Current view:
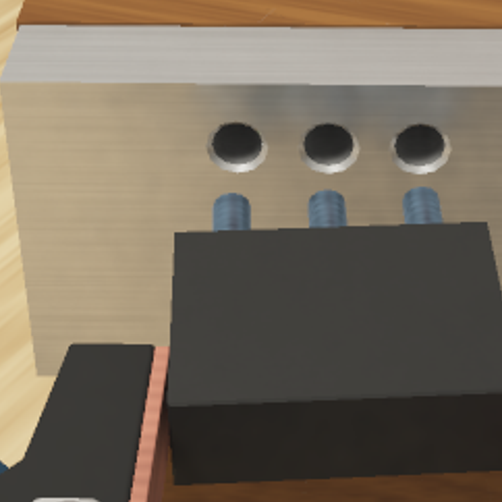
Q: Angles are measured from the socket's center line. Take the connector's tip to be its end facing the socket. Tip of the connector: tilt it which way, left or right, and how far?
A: 4° to the right

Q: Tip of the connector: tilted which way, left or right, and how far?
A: 4° to the left

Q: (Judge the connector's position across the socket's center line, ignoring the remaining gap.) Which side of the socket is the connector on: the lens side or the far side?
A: the far side

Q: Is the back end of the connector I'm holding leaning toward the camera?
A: No.

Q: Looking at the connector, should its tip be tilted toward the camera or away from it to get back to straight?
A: away
